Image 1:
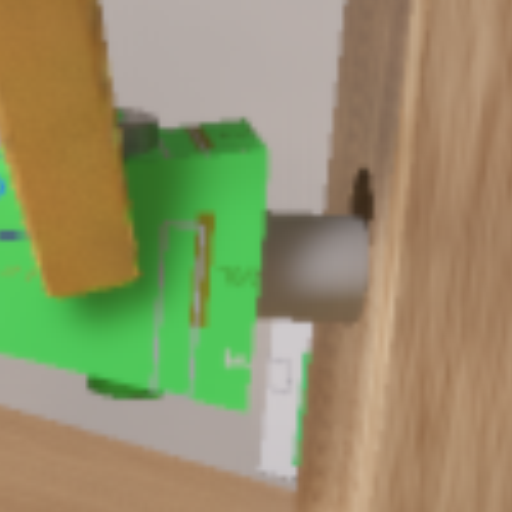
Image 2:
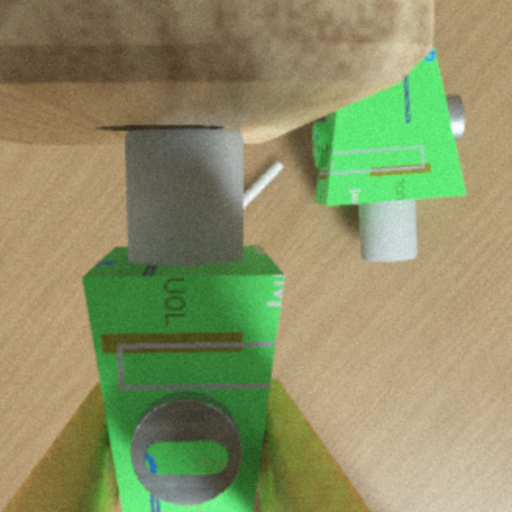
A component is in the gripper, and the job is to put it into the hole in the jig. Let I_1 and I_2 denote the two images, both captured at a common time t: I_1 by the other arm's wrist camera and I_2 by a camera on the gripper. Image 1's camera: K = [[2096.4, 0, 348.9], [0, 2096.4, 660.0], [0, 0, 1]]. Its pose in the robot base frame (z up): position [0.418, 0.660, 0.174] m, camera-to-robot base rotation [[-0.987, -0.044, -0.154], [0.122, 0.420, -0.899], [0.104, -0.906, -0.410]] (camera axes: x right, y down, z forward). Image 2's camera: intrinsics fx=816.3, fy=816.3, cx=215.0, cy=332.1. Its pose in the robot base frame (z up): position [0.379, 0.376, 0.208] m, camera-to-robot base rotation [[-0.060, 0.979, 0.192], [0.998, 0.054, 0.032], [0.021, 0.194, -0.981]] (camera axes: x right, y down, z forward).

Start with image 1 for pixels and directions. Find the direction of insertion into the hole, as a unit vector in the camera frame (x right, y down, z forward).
[0.98, 0.01, 0.22]
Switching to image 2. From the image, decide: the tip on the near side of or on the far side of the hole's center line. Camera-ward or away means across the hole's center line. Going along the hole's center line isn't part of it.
far side
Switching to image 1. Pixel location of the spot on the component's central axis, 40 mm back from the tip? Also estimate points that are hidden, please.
[69, 254]
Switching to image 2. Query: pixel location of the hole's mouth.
[159, 128]
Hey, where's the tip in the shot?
[183, 131]
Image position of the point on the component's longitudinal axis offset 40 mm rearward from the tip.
[188, 438]
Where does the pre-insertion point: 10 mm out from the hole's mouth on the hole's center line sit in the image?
[161, 214]
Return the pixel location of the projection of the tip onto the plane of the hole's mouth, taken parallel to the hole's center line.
[183, 130]
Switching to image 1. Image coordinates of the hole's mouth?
[360, 221]
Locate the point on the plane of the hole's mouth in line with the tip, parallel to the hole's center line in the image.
[359, 271]
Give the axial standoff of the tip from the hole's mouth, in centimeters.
0.02 cm
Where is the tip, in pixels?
[358, 270]
